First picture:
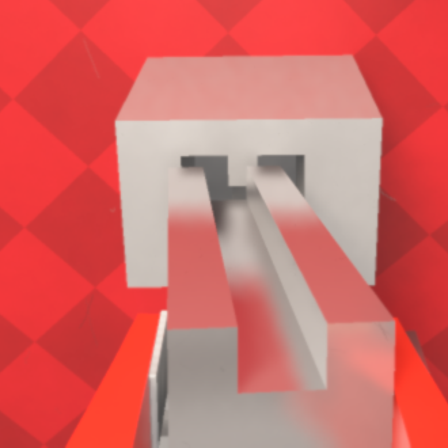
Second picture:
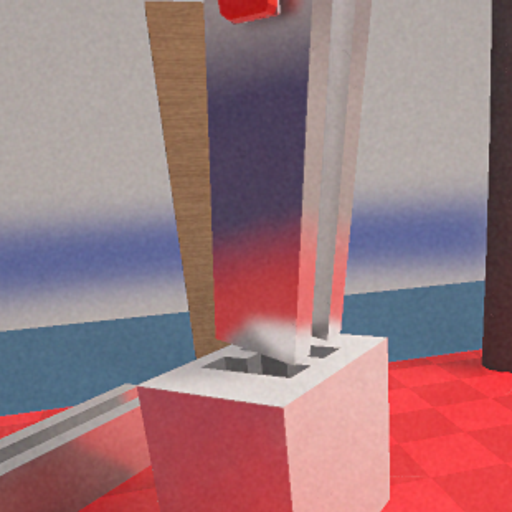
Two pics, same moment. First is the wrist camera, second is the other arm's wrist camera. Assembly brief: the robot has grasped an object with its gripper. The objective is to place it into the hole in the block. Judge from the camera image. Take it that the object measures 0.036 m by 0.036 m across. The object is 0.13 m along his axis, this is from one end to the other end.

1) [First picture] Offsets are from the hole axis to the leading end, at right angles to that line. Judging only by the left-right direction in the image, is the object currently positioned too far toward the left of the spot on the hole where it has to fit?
Yes
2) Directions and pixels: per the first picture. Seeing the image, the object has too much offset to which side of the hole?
The left
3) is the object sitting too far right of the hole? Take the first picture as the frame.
no
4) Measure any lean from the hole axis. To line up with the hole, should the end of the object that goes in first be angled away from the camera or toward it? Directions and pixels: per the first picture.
toward
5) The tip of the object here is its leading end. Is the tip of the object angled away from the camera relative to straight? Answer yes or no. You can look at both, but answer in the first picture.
yes
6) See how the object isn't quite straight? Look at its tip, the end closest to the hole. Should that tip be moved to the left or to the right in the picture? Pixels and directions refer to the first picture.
Right
